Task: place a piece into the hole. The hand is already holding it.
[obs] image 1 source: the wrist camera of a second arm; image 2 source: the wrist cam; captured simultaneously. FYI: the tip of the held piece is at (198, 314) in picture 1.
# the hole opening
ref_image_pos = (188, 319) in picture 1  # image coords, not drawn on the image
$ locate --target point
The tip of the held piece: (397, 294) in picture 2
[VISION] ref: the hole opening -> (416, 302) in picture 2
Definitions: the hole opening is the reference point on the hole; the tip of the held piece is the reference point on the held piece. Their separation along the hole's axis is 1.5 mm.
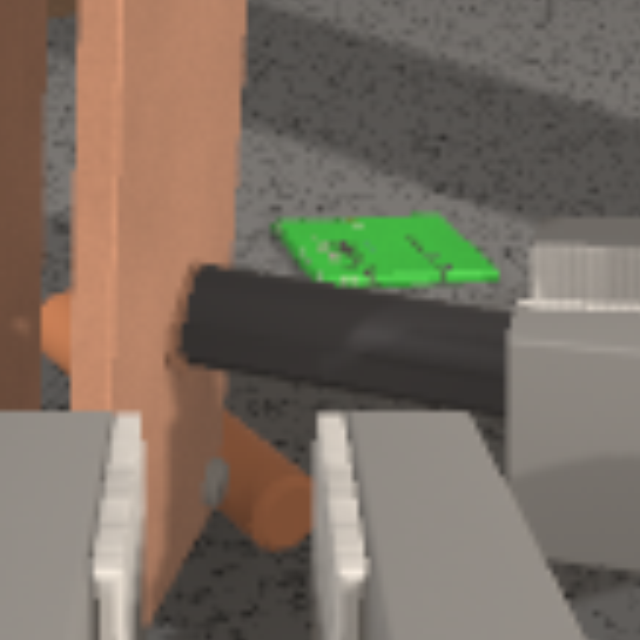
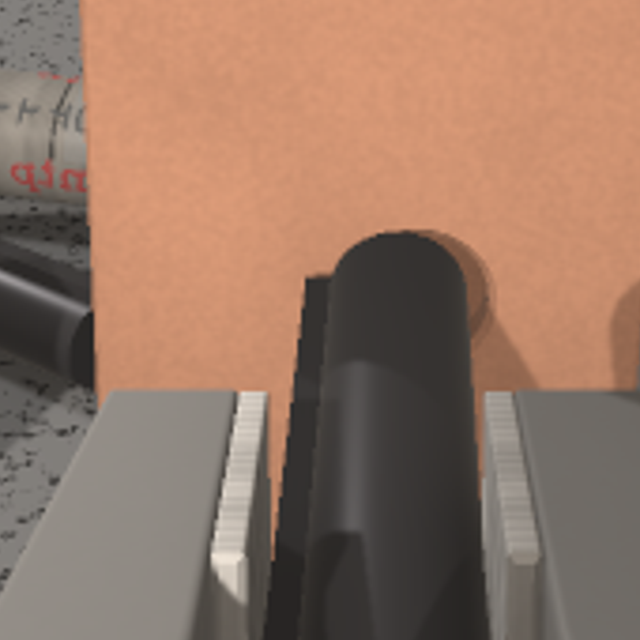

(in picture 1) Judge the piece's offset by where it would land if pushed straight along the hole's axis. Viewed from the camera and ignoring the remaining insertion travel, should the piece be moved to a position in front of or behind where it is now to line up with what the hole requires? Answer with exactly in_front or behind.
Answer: behind

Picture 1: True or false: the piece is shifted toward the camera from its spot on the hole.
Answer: True

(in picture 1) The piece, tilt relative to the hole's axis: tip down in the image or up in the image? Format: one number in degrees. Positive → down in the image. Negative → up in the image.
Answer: 0

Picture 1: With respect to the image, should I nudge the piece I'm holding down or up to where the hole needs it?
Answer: down

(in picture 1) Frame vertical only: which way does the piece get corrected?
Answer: Toward the bottom

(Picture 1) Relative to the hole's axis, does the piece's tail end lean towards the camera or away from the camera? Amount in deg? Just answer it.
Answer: 1 degree towards
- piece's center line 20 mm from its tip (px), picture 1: (389, 346)
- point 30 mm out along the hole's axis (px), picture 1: (475, 365)
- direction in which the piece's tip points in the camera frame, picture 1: [-0.96, -0.14, 0.24]
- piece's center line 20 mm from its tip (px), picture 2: (396, 432)
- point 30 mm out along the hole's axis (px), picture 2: (424, 526)
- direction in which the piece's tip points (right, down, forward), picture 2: [0.02, -0.38, 0.92]
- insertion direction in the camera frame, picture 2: [0.00, -0.38, 0.92]
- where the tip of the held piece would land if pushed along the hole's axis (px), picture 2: (397, 285)
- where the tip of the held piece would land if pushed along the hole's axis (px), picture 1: (185, 312)
